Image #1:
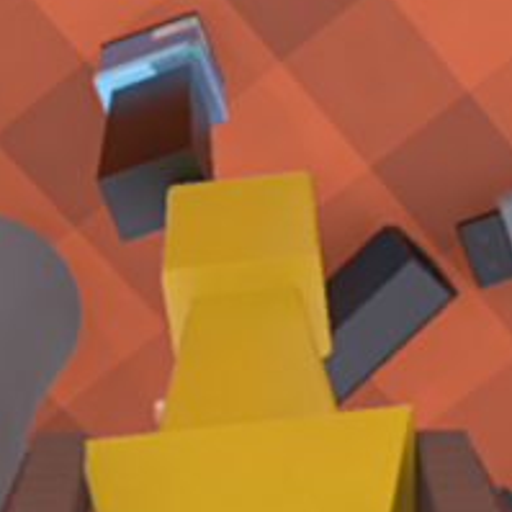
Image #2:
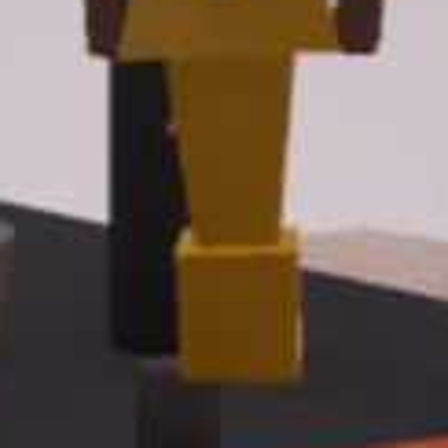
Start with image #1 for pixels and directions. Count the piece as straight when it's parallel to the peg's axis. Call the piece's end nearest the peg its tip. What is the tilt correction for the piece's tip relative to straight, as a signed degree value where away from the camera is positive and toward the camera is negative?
+8°

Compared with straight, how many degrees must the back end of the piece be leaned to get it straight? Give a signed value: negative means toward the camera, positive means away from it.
-8°

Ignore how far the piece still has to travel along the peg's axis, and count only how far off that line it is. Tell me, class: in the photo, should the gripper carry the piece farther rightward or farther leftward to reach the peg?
It should carry it farther leftward.

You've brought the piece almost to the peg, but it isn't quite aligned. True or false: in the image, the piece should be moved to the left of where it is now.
True

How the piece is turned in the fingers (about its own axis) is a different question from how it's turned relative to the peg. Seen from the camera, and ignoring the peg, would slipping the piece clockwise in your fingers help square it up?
Yes

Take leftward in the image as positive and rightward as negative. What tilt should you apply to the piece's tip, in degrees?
2°

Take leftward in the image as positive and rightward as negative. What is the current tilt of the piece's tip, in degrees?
-2°

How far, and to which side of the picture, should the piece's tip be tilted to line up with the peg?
2° to the left

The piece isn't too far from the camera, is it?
Yes, it is.

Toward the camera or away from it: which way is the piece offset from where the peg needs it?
Away

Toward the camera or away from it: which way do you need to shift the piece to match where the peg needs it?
Toward

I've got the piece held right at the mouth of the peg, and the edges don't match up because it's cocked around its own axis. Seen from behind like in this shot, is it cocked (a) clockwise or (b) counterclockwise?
a

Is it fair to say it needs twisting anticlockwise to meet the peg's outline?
Yes

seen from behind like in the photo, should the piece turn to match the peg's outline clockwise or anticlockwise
anticlockwise
